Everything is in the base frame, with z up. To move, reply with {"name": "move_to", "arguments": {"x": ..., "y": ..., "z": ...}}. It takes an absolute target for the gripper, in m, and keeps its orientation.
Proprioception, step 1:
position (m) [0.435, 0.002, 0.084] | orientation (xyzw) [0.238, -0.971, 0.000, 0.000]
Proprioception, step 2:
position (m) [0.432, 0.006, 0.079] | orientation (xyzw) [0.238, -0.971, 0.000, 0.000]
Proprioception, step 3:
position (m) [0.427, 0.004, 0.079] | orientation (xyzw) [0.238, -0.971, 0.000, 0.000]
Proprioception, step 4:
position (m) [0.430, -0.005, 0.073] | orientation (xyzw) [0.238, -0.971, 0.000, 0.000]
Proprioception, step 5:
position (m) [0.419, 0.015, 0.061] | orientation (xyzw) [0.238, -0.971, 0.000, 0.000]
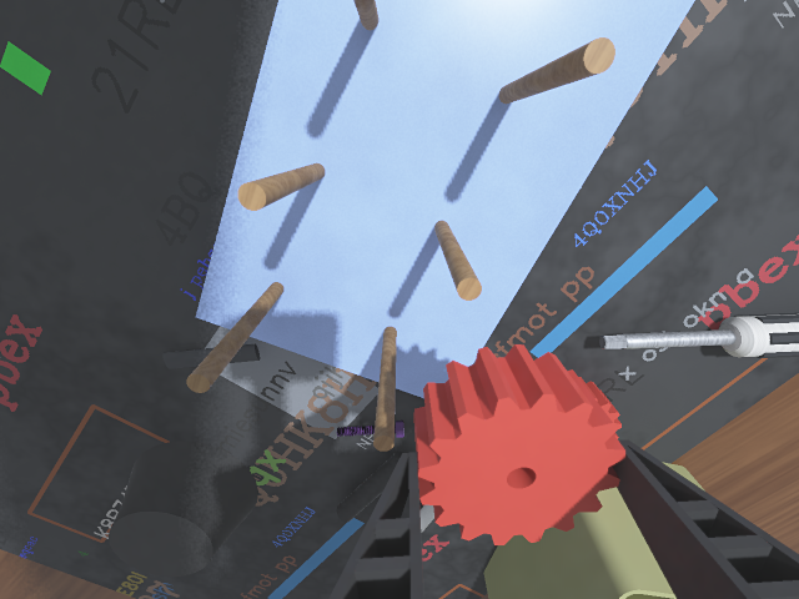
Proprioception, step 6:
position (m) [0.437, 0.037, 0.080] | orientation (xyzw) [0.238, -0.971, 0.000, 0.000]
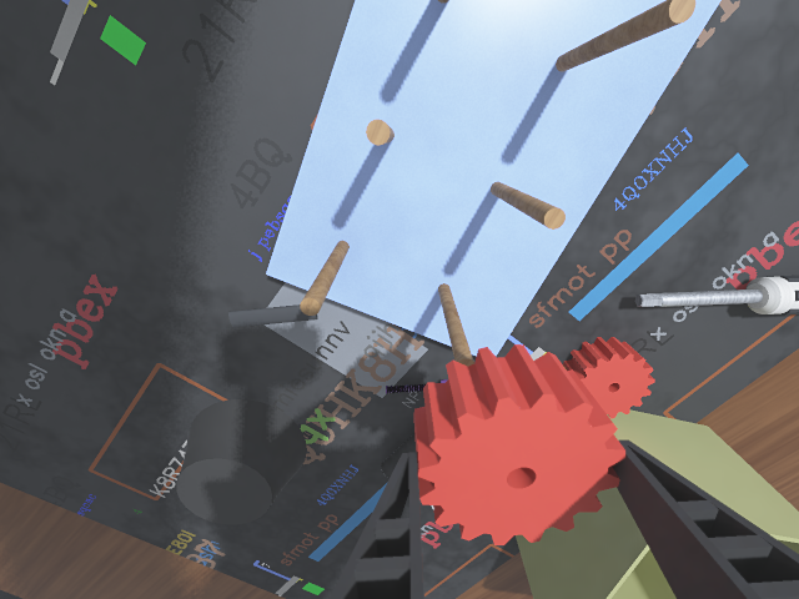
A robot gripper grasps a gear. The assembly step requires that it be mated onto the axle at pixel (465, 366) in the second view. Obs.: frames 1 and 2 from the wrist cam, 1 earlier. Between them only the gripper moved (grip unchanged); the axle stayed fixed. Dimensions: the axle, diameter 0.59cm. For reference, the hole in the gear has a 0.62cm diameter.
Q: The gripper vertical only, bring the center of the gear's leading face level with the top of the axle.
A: {"name": "move_to", "arguments": {"x": 0.437, "y": 0.037, "z": 0.054}}
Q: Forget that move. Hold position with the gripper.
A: {"name": "move_to", "arguments": {"x": 0.437, "y": 0.037, "z": 0.080}}
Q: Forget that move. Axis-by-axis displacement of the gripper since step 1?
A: [0.002, 0.035, -0.004]
